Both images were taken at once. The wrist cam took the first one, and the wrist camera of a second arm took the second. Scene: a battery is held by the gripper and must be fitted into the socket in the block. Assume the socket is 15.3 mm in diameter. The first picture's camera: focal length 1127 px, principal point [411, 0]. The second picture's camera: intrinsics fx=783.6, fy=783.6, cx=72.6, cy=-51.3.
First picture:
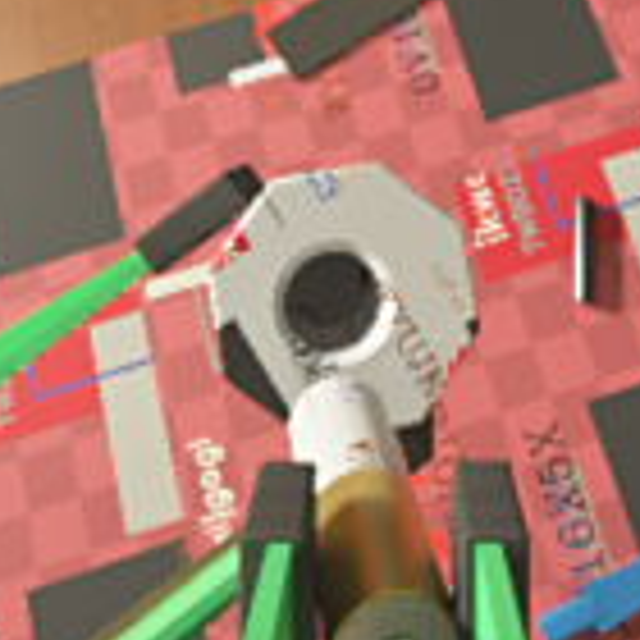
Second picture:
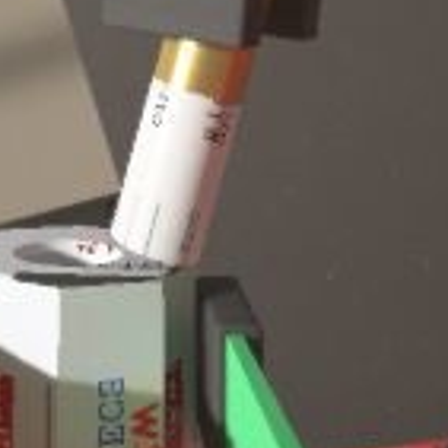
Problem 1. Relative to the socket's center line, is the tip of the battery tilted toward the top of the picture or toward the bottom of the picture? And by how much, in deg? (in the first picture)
15.4° up
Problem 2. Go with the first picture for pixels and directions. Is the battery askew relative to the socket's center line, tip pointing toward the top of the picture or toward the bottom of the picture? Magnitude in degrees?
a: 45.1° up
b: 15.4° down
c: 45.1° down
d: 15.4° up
d
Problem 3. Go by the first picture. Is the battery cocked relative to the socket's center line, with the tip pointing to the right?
No
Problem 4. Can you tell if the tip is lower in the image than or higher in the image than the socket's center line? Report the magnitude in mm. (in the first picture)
16.7 mm lower
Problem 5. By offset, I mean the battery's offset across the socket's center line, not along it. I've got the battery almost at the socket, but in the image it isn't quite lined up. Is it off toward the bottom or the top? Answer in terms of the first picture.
bottom
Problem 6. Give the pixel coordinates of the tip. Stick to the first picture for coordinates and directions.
[339, 422]
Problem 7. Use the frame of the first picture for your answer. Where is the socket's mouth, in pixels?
[334, 302]
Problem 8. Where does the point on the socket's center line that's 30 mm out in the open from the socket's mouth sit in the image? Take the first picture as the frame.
[343, 328]
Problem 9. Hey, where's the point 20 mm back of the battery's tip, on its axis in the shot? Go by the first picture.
[357, 497]
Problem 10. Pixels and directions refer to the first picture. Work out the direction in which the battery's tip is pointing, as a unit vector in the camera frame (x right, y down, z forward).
[-0.18, -0.11, 0.98]
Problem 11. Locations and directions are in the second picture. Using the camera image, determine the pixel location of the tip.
[153, 247]
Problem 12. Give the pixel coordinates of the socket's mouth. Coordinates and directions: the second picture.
[67, 252]
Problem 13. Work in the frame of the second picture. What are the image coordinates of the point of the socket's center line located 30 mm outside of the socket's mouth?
[69, 72]
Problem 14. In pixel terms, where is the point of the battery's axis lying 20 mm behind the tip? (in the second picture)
[187, 124]
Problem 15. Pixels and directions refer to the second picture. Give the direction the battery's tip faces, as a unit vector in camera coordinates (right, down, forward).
[-0.27, 0.96, -0.04]
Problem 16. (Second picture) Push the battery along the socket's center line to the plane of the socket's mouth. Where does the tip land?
[154, 267]
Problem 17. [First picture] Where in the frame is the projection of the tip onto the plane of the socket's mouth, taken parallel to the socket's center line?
[338, 418]
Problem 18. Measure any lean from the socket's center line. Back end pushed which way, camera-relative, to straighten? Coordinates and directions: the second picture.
Away from the camera.
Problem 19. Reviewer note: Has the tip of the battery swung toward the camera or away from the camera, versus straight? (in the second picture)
The tip has swung 5.0° away from the camera.
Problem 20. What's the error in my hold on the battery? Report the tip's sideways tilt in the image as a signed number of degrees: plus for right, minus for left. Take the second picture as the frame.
-15.4°
